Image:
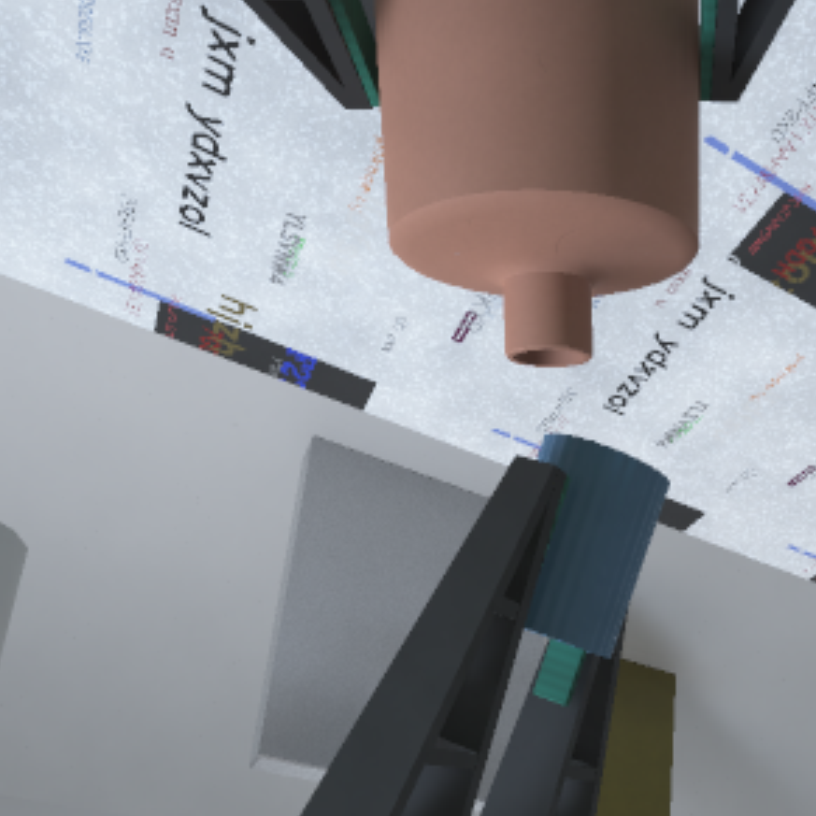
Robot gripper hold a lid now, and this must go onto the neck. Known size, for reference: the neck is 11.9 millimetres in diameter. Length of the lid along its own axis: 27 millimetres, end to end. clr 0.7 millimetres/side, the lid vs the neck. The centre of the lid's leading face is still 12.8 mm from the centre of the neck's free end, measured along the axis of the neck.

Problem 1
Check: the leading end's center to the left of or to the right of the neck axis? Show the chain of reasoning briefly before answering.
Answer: Leading end at (607, 460), neck at (549, 358)
Gap along the axis ≈ 12.8 mm
Pushed straight on, it lands at (605, 366)
Its miss has a component of 55.8 px right
Scale that way ≈ 7.21 px/mm
Offset = 55.8 / 7.21 = 7.7 mm
Final answer: right
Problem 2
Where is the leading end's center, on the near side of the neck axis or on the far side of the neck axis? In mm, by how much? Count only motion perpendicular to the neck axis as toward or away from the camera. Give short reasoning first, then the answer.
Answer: Leading end at (607, 460), neck at (549, 358)
Gap along the axis ≈ 12.8 mm
Pushed straight on, it lands at (605, 366)
Its miss has a component of 7.8 px to the far side
Scale that way ≈ 1.63 px/mm
Offset = 7.8 / 1.63 = 4.8 mm
Final answer: far side, 4.8 mm
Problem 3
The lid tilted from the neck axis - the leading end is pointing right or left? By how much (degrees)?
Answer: right, 20°
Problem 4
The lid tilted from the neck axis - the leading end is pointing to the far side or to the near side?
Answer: far side
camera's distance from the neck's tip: 14.7 cm
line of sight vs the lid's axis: 79°
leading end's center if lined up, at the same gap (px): (552, 456)
